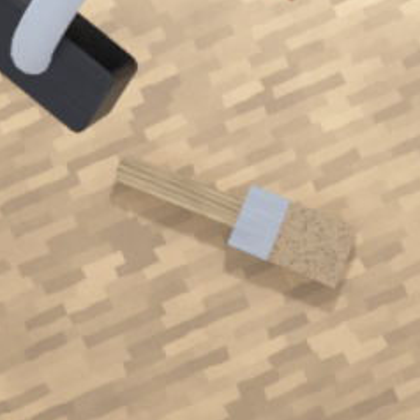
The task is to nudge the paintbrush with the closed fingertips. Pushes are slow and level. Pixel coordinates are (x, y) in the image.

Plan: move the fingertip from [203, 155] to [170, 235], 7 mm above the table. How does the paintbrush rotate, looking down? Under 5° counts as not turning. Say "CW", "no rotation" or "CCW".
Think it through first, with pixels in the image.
In the image, it goes mostly down.
The center of mass is at [248, 218].
The push's line passes left of the center of mass.
Pushing down, left of the center of mass, turns it counterclockwise.
Answer: CCW
